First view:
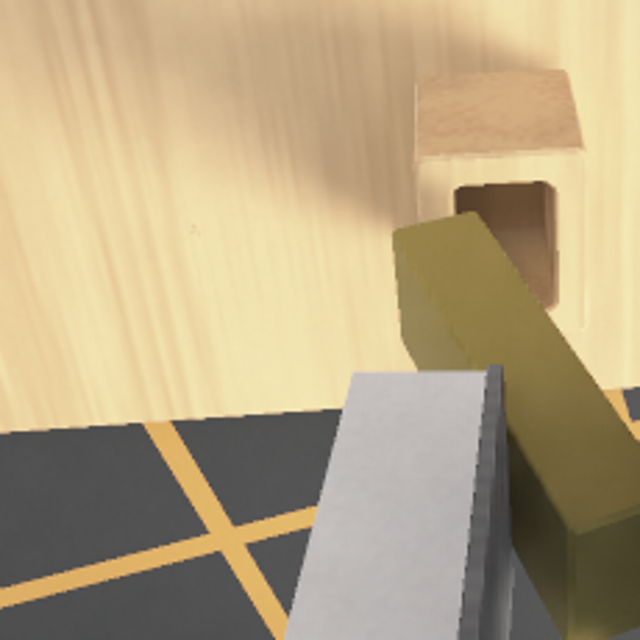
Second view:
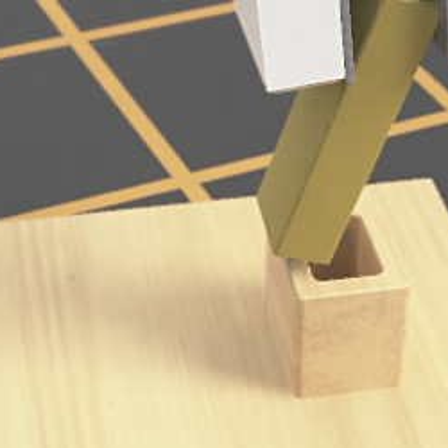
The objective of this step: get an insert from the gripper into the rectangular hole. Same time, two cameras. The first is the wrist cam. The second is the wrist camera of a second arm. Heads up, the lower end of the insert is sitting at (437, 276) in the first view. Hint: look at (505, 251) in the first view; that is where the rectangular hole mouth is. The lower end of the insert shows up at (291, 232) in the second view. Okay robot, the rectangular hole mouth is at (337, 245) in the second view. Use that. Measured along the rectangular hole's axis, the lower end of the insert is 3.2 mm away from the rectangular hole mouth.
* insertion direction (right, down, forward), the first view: [-0.11, -0.56, 0.82]
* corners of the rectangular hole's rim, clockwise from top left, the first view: (450, 187), (553, 182), (556, 309), (460, 316)
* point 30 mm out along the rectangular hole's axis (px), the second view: (345, 38)
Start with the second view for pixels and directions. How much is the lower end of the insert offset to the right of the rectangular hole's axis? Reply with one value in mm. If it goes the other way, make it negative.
-6.1
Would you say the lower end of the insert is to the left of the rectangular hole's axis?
yes
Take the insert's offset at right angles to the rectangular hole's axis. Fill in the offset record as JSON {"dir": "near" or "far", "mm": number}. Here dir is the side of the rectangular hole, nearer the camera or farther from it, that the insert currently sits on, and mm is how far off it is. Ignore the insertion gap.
{"dir": "near", "mm": 1.7}
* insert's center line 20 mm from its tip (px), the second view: (346, 102)
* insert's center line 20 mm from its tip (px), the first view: (523, 415)
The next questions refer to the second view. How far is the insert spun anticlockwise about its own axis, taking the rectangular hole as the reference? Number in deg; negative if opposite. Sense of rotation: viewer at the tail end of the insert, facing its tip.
-0.4
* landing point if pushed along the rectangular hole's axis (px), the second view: (291, 252)
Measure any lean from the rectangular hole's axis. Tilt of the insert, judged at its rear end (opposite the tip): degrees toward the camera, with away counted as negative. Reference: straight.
-1.7°
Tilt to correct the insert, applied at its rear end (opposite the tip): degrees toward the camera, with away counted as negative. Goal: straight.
1.7°
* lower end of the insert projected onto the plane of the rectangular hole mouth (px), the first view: (437, 257)
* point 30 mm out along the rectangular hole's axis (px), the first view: (527, 474)
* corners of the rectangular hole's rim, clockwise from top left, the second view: (292, 219), (358, 212), (384, 273), (315, 281)
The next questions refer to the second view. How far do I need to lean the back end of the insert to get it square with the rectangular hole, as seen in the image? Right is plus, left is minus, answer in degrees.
-18.9°
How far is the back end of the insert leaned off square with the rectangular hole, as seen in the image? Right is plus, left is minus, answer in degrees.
18.9°
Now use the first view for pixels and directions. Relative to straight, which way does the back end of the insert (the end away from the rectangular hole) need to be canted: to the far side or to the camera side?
Camera side
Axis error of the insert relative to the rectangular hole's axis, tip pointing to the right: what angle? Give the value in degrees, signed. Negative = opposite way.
-18.8
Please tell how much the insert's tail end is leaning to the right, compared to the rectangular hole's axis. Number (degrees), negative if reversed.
18.8
